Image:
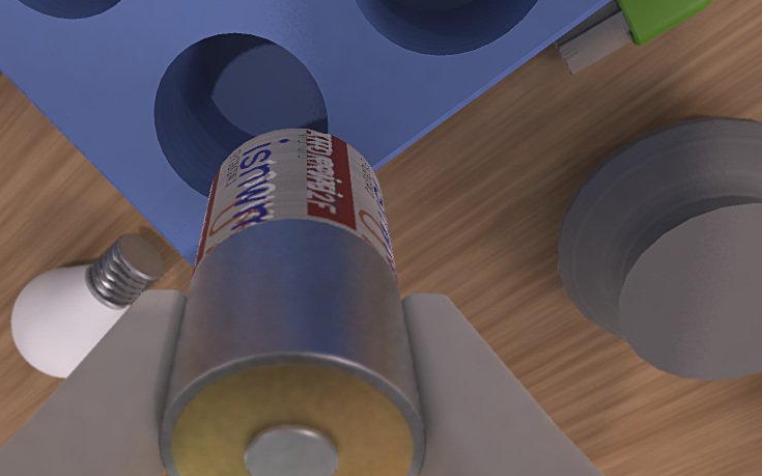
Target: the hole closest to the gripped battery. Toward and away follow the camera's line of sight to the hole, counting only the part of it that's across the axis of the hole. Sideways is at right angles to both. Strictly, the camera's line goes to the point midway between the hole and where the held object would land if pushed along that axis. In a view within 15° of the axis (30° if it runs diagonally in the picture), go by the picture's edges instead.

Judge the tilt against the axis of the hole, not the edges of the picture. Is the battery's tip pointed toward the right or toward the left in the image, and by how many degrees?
Toward the left, 9°
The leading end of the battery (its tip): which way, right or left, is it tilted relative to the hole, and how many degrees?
Left, 9°
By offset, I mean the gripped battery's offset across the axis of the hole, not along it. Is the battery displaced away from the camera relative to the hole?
Yes
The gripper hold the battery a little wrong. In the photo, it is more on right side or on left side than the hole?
Right side
